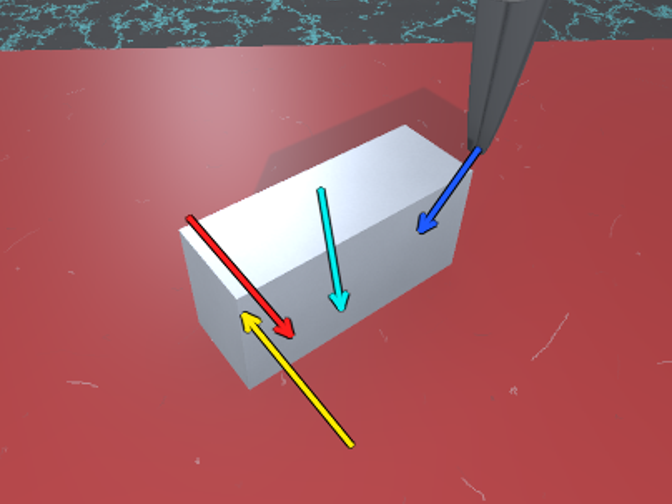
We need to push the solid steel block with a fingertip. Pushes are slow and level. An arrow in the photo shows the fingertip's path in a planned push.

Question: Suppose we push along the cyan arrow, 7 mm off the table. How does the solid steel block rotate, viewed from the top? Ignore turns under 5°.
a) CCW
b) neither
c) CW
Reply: c
